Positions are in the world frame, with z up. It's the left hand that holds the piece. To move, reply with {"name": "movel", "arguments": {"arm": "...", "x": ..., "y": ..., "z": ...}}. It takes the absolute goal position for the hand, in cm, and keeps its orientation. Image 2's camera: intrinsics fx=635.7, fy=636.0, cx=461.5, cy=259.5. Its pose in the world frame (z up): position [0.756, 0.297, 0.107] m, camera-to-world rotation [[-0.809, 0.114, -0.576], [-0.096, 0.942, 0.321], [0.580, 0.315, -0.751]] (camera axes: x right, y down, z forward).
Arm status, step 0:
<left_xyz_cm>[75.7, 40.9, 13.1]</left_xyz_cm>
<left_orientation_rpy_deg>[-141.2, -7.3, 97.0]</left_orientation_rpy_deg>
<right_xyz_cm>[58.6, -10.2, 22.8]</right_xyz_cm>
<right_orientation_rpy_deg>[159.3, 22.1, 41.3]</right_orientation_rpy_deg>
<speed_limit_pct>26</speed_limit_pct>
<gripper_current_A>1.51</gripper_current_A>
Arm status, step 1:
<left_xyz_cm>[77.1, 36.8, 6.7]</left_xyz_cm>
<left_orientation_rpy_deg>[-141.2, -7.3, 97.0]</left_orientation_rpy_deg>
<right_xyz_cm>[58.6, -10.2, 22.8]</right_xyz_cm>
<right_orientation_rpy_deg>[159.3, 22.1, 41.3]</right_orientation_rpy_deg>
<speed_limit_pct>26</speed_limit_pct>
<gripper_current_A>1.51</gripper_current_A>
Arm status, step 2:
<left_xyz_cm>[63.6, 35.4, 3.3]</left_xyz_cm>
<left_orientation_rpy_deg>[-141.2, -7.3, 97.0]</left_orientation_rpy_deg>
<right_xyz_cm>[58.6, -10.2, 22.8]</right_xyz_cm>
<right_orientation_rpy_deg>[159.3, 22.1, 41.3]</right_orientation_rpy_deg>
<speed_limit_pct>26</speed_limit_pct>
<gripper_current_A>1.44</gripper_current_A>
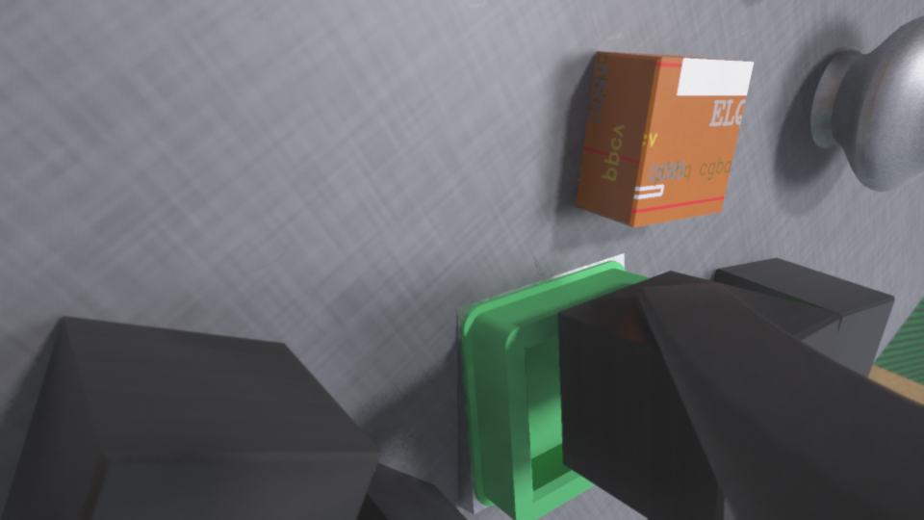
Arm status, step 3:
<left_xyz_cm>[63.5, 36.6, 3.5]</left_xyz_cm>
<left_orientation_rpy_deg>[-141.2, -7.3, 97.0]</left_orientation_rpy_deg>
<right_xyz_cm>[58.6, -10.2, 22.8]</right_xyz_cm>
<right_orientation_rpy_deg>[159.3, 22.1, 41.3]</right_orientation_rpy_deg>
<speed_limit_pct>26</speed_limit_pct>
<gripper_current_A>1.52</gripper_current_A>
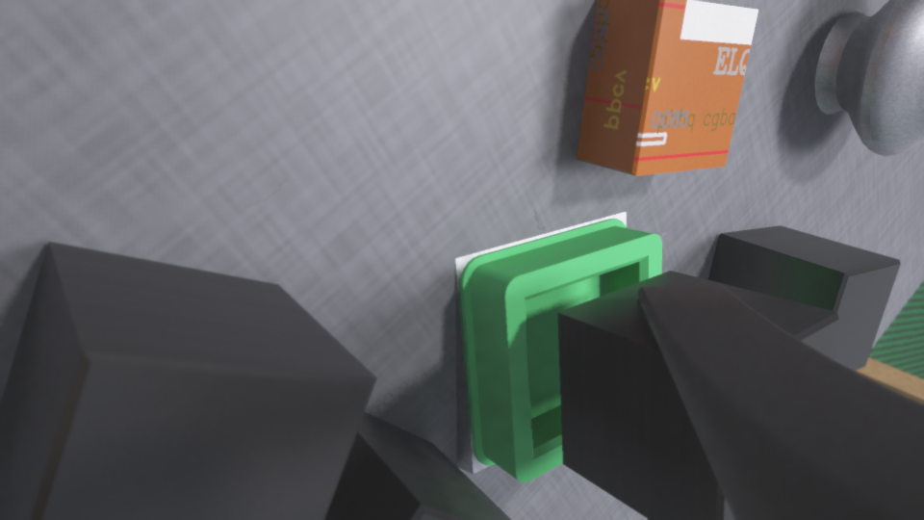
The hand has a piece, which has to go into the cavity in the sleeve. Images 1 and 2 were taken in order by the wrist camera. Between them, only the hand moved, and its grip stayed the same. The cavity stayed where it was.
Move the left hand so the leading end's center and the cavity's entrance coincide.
{"name": "movel", "arguments": {"arm": "left", "x": 63.5, "y": 36.7, "z": 2.7}}
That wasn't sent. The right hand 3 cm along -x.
{"name": "movel", "arguments": {"arm": "right", "x": 55.6, "y": -10.2, "z": 22.8}}
